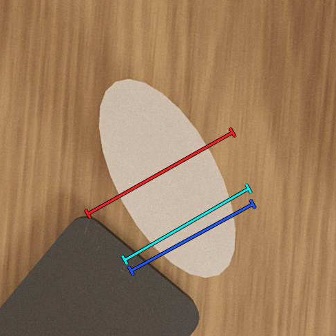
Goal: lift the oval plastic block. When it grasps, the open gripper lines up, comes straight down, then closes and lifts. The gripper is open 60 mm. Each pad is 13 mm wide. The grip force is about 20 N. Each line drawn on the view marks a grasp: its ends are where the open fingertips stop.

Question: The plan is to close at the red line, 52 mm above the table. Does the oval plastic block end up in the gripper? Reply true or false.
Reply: false
